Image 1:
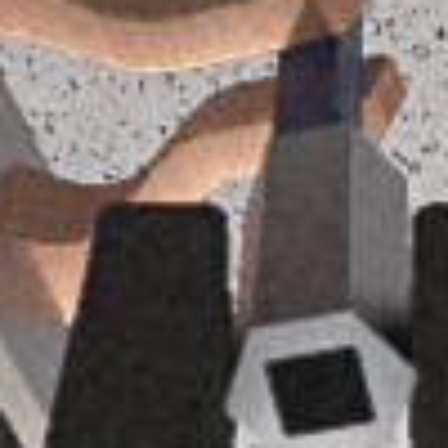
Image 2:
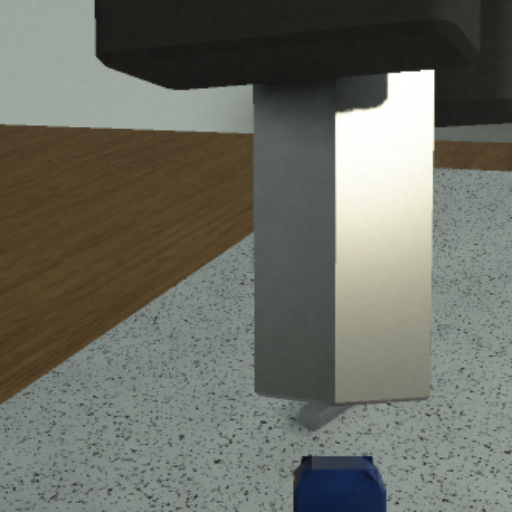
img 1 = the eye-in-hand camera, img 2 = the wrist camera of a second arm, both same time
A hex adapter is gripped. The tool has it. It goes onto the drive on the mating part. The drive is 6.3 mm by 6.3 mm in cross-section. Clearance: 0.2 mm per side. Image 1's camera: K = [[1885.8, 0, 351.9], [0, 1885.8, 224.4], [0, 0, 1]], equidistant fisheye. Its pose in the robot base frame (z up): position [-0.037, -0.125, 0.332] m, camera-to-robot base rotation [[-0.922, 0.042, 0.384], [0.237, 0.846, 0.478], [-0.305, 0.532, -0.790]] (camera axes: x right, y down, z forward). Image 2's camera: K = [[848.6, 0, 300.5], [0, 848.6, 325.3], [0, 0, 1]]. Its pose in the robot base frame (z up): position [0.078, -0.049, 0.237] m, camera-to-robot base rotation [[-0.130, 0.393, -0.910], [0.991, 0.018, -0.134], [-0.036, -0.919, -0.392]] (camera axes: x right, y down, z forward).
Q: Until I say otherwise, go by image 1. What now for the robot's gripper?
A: Twist the hex adapter 9 degrees anticlockwise, as seen from its tail end. Move the hex adapter 0.8 mm to the left. Then guide it straight on.
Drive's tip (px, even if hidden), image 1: [317, 159]
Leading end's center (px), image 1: [325, 191]
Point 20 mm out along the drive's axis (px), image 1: [312, 280]
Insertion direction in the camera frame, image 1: [0.00, -0.49, 0.87]
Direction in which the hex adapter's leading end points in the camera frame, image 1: [0.00, -0.49, 0.87]
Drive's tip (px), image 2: [338, 462]
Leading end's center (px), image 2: [346, 390]
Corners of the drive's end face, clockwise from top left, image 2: [301, 454], [371, 454], [378, 471], [301, 471]
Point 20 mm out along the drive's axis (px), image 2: [339, 178]
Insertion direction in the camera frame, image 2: [0.00, 1.00, 0.08]
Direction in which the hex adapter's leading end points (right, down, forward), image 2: [0.00, 1.00, 0.08]
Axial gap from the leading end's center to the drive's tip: 5.1 mm
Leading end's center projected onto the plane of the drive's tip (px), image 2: [345, 460]
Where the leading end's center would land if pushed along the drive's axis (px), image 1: [326, 162]

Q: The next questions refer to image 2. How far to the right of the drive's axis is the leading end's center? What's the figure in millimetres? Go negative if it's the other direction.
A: 0.5

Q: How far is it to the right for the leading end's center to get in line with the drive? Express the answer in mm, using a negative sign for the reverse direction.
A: -0.5

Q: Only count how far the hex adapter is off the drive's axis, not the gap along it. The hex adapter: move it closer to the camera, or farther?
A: Closer

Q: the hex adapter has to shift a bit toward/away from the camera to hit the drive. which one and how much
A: toward, 0.7 mm
